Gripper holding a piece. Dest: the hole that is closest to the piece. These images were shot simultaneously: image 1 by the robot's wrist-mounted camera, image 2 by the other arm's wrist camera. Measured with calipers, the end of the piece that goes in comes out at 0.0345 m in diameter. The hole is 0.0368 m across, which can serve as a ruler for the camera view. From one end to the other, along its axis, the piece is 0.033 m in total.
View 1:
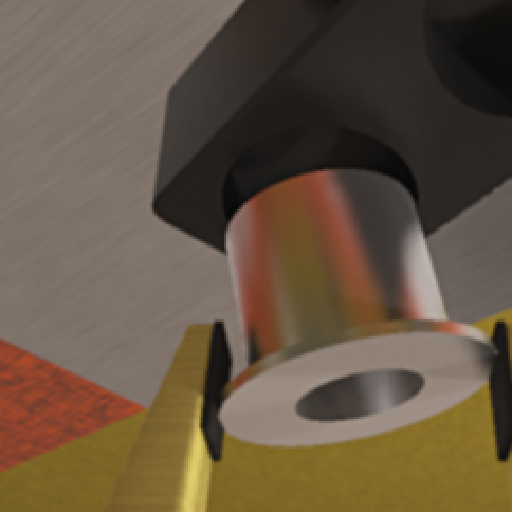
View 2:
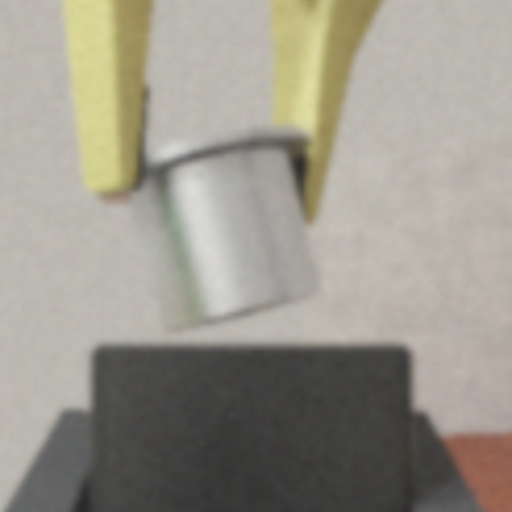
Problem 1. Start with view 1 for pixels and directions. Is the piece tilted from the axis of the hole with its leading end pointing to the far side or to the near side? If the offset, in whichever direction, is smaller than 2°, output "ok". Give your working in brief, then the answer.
If it were straight, the piece would be seen about 47° from end-on
It's seen about 58° from end-on
Its rear end leans 58 - 47 = 11° to the far side, so its leading end points to the near side
Answer: near side
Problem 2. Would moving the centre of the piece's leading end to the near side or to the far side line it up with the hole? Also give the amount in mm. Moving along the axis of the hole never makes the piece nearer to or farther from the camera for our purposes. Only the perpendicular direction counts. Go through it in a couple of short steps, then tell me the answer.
View 1: leading end at x=321, y=230, hole at x=320, y=205
View 2: leading end at x=242, y=313, hole at x=237, y=351
Let g be the gap along the axis, d the offset away from view 1's camera, and s the offset to the right in view 1
s ≈ 0.1 mm
In view 1 it looks 4.5 mm out along the axis: 0.71 g + 0.71 d = 4.5
In view 2 it looks 7.9 mm out along the axis: 1.0 g - 0.01 d + 0.01 s = 7.9
Solving: g = 7.9 mm, d = -1.5 mm
Answer: far side, 1.5 mm
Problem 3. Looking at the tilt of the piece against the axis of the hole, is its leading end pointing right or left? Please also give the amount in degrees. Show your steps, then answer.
Leading end at x=321, y=230
30 mm back along its center line: x=356, y=382
If it were straight, that would be at x=324, y=370
The difference has a component of 33.0 px right
At about 6.12 px/mm, that's 33.0 / 6.12 = 5.4 mm
Its rear end leans asin(5.4 / 30) = 10° that way, so its leading end points left
Answer: left, 10°
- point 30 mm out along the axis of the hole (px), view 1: x=323, y=335
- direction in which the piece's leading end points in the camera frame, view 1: [-0.21, -0.91, 0.35]
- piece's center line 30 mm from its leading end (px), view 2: x=206, y=174
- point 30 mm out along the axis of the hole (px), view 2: x=237, y=207
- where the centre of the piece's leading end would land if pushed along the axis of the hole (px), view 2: x=242, y=351
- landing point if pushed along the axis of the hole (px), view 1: x=321, y=199
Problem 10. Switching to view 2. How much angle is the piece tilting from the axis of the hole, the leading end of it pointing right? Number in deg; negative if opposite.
15
